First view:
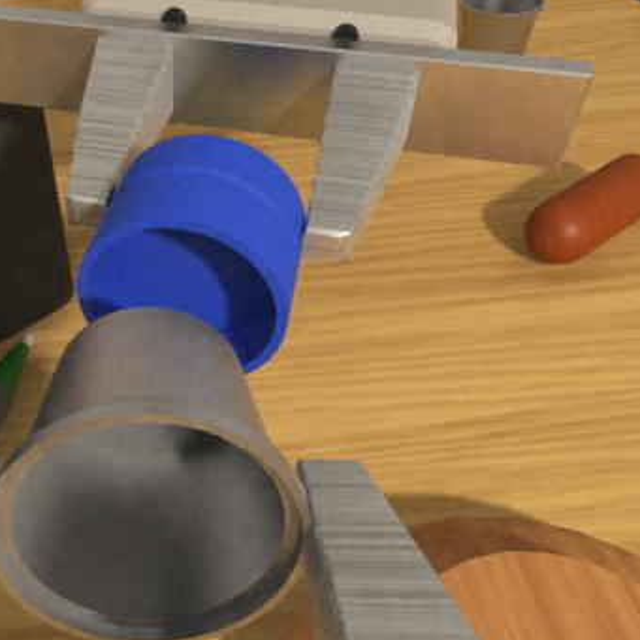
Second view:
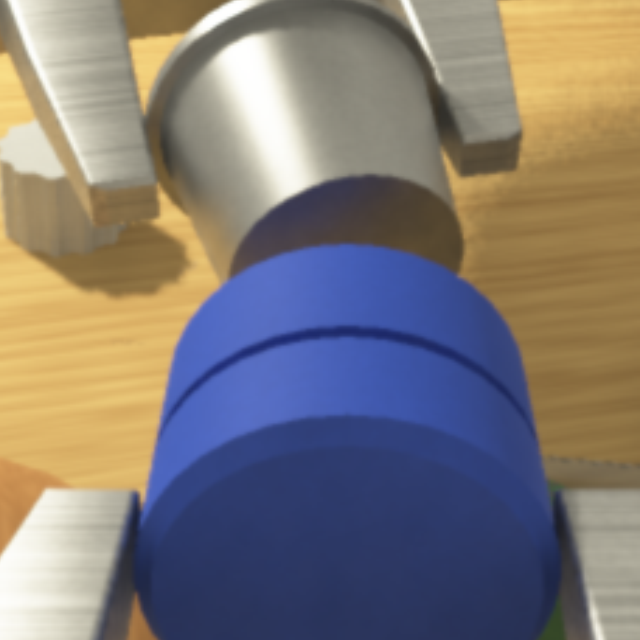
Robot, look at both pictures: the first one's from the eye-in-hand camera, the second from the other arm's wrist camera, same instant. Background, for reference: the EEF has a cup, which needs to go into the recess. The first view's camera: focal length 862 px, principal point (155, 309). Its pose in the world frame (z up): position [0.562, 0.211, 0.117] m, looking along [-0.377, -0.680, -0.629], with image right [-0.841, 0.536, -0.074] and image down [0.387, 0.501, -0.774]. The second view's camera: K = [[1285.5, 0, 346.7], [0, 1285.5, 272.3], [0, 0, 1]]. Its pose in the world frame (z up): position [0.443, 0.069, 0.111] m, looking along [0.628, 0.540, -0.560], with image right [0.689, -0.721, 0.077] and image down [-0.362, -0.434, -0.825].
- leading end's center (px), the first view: (149, 385)
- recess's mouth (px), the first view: (179, 307)
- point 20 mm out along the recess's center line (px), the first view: (146, 406)
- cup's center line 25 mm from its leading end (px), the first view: (147, 528)
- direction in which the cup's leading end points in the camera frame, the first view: [0.00, -0.53, 0.85]
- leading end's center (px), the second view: (347, 271)
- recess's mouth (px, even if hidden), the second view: (347, 397)
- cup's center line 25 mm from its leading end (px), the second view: (296, 128)
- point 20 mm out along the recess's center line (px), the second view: (347, 277)
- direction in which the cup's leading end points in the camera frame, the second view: [0.23, 0.66, -0.72]
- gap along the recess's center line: 18.1 mm
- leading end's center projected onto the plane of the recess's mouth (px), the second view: (347, 380)
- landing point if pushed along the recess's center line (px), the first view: (179, 297)
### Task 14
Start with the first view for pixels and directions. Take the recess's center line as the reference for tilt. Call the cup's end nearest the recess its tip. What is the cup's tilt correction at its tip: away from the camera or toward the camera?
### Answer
The tip needs 13° toward the camera.
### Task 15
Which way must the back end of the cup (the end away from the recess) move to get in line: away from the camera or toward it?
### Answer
Away from the camera
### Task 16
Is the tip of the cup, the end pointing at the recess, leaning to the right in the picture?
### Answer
No
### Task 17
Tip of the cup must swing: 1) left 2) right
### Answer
2
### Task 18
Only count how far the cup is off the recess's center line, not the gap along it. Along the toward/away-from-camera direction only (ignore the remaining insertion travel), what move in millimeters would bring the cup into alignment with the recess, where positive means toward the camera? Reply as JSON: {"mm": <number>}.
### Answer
{"mm": -1.8}
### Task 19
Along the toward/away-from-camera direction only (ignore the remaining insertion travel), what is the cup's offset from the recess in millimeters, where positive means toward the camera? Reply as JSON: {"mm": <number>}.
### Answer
{"mm": 1.8}
